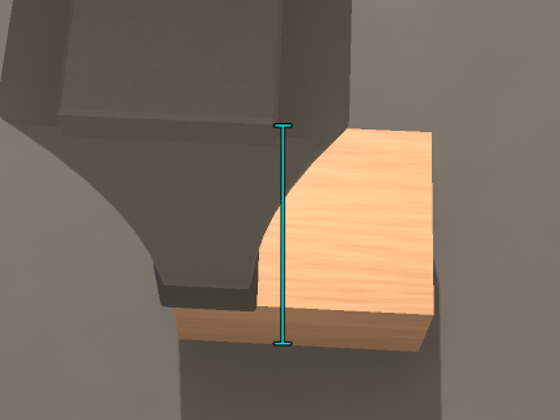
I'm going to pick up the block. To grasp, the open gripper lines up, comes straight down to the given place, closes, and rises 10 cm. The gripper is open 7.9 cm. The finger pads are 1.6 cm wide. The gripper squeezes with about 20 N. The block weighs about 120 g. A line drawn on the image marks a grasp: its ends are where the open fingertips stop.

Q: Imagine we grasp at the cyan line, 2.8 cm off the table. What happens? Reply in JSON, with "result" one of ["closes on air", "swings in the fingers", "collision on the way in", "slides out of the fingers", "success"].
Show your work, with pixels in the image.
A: Open fingertips: [282, 343] and [282, 125]
Way in: clear.
The fingers overlap it by 1.0 cm from their tips.
Width at the pads: 6.4 cm
Once gripped, the pads press on it head-on.
Weight: about 120 g
Center of mass: [303, 237], 0.7 cm horizontally from the middle of where it's gripped
The pads can hold that.
Answer: {"result": "success"}
